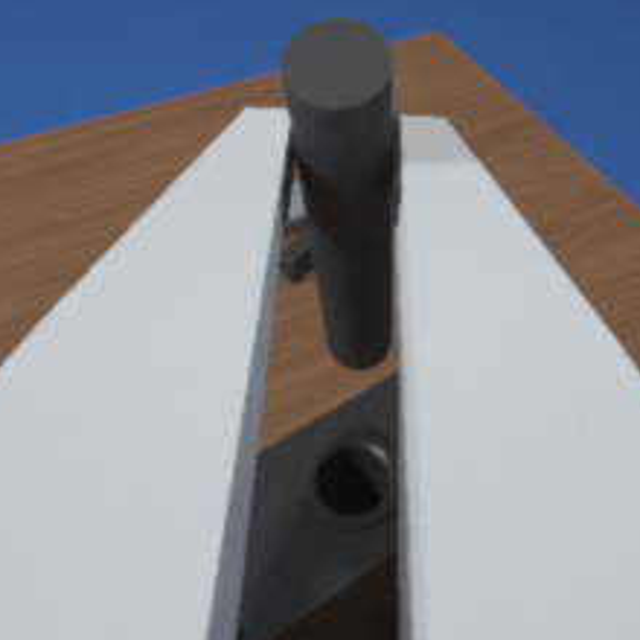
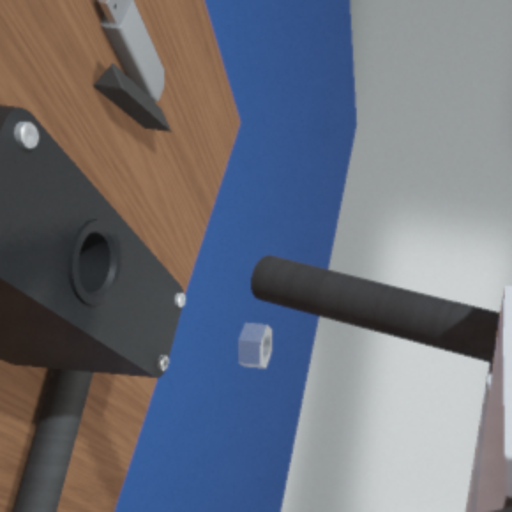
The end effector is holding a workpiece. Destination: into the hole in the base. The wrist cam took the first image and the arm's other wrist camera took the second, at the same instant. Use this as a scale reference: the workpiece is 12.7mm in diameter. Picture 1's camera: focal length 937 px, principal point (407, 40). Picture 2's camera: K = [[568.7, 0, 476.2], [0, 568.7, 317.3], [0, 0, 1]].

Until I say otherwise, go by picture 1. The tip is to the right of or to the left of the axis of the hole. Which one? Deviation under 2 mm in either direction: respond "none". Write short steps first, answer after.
Tip at (359, 337), hole at (352, 476)
Gap along the axis ≈ 43.1 mm
Pushed straight in, it lands at (349, 473)
Its miss has a component of 3.5 px to the left
Scale that way ≈ 4.66 px/mm
Offset = 3.5 / 4.66 = 0.8 mm
=> none
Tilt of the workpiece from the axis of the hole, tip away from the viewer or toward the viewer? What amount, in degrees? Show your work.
If it were straight, the workpiece would be seen about 41° from end-on
It's seen about 19° from end-on
Its tail end leans 41 - 19 = 22° toward the viewer, so its tip points away from the viewer
=> away, 22 deg
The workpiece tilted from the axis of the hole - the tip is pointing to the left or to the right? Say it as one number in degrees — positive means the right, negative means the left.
+3
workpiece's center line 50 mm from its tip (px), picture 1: (349, 220)
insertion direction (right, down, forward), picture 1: [-0.08, 0.85, 0.53]
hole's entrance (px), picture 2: (98, 262)
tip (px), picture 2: (265, 277)
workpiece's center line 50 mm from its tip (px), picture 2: (434, 321)
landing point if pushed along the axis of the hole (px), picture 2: (99, 259)
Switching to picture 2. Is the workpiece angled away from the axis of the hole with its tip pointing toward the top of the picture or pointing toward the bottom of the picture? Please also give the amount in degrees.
up, 7 deg
